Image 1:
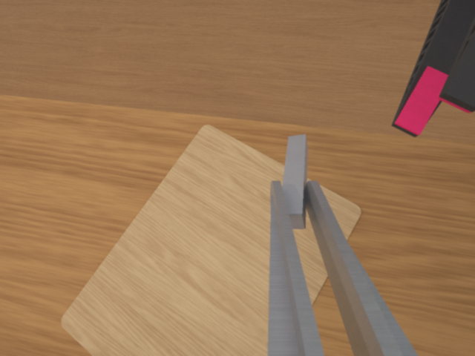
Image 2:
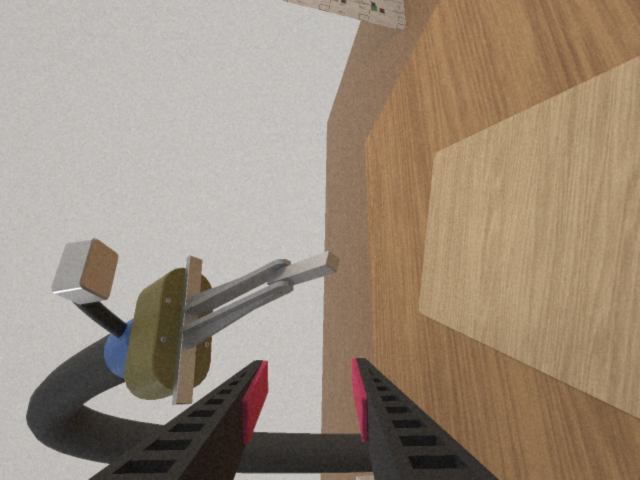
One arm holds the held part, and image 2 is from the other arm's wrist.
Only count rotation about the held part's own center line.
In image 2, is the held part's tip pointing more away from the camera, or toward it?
toward

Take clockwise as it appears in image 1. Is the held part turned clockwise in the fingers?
no

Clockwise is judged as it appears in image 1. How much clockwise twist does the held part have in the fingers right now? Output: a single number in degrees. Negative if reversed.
-17

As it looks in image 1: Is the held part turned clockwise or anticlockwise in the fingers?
anticlockwise

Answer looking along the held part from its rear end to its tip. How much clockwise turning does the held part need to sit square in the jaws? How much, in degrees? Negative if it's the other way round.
17
